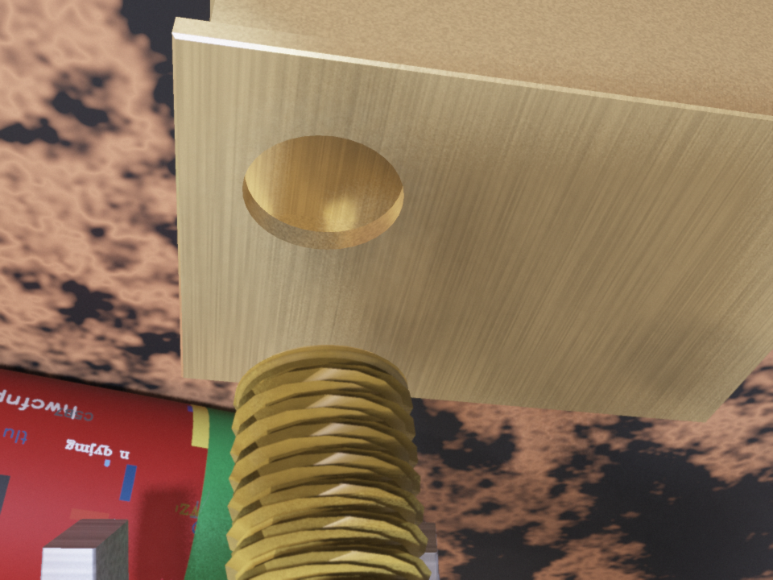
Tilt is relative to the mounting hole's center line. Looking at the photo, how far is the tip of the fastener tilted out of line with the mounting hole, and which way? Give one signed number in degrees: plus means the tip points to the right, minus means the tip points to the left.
-4°
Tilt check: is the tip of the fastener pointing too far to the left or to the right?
left
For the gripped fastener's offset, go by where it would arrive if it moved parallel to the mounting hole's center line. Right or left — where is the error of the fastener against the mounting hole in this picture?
Right
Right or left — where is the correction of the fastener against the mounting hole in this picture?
Left
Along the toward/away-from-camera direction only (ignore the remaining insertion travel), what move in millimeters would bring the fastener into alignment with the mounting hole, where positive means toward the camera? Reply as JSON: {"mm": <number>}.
{"mm": 1.1}
